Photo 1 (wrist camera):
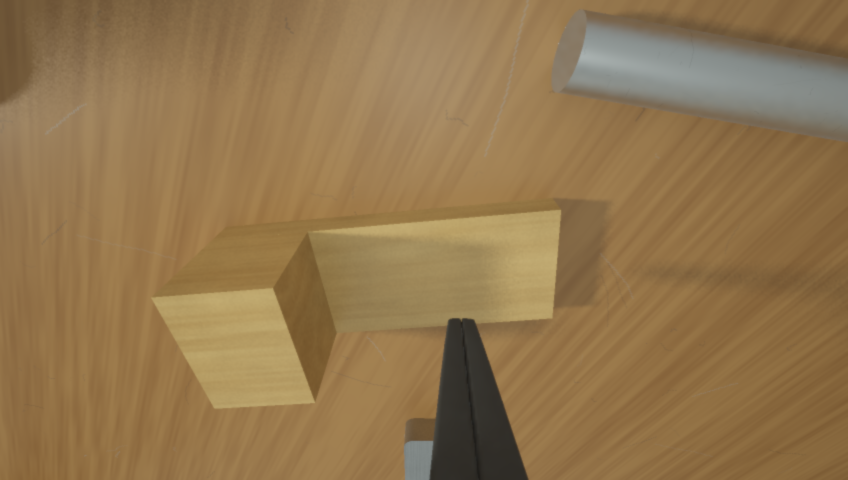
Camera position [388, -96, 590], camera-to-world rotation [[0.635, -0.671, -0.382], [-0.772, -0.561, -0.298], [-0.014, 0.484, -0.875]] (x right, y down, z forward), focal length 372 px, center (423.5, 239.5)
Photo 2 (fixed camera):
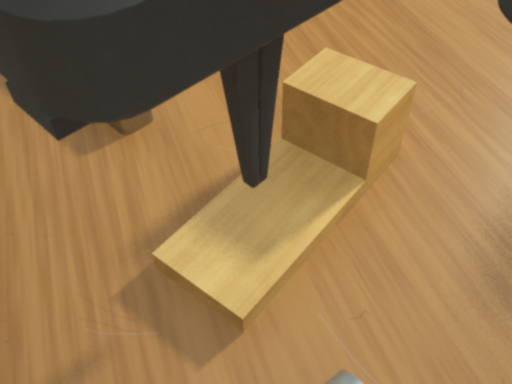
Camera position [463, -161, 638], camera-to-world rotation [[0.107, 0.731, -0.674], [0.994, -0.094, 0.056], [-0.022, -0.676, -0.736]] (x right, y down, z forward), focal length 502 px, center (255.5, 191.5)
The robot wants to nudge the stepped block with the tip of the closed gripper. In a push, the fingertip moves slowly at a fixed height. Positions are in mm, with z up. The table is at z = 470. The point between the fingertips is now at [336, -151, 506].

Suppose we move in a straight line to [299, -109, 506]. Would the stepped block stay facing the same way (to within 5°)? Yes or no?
Yes
